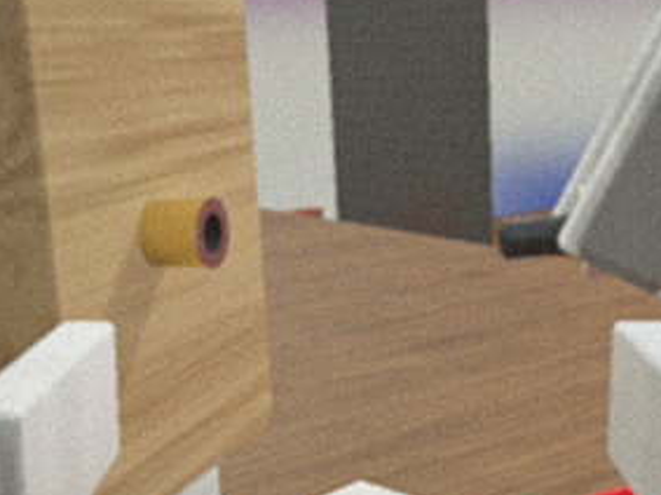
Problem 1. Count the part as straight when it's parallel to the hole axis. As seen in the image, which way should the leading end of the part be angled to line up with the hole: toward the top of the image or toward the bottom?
top

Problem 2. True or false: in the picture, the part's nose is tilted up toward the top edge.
False

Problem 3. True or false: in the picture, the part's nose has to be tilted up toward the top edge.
True

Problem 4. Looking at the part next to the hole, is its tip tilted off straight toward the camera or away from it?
Its tip is tilted off toward the camera.

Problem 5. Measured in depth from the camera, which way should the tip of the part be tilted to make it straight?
Away from the camera
